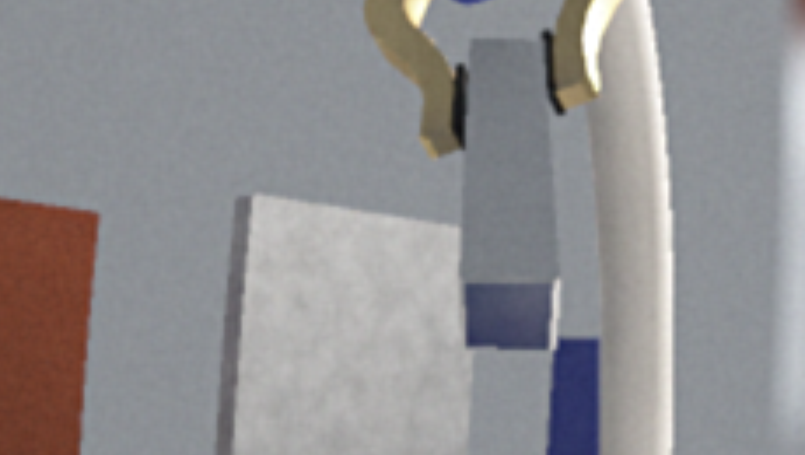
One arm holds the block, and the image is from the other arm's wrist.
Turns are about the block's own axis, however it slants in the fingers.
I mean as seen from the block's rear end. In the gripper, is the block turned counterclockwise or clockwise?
counterclockwise
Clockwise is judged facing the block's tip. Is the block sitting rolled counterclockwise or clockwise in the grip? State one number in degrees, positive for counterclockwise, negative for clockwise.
-25
